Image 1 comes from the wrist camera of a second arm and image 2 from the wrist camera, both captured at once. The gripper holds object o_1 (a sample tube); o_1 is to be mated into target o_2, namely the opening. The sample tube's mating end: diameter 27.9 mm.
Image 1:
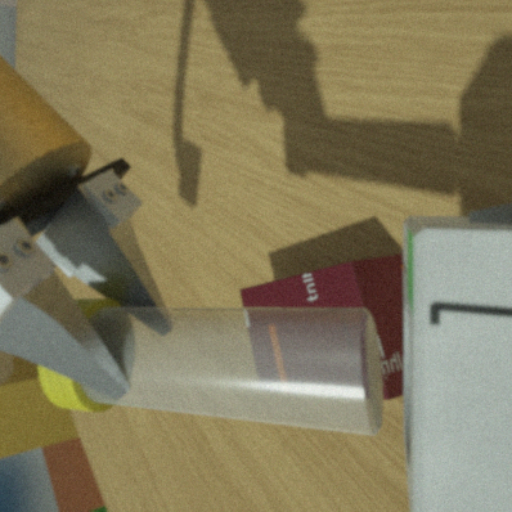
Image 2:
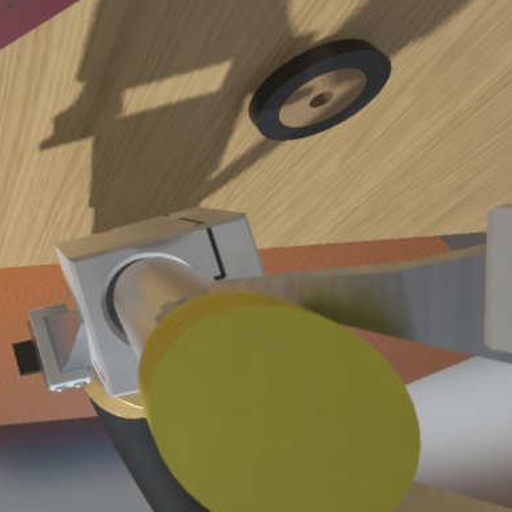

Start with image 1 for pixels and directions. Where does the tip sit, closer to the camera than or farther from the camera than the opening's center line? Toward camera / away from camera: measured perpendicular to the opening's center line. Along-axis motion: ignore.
farther

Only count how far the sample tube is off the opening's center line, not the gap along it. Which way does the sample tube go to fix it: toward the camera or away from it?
Toward the camera, 2.1 mm.

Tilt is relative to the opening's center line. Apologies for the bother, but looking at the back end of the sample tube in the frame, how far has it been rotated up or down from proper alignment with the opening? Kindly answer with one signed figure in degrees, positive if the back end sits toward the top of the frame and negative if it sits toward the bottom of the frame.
-4.8°

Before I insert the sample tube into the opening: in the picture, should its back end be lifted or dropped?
Lifted

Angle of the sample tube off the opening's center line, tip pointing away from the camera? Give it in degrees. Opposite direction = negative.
-6.1

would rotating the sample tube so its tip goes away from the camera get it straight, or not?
yes
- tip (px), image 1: (375, 369)
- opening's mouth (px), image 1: (406, 380)
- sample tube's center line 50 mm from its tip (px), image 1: (185, 358)
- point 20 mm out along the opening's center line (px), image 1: (313, 366)
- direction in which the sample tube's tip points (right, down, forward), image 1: [0.87, -0.11, -0.47]
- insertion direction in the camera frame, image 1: [0.91, 0.00, -0.41]
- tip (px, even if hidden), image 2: (160, 299)
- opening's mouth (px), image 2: (153, 302)
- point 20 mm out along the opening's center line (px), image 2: (175, 319)
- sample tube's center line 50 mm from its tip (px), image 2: (201, 343)
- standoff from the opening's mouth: 6.5 mm
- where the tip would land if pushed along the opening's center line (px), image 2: (153, 295)
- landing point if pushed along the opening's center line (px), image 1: (406, 373)

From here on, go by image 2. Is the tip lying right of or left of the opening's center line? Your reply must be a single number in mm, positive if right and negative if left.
-0.1
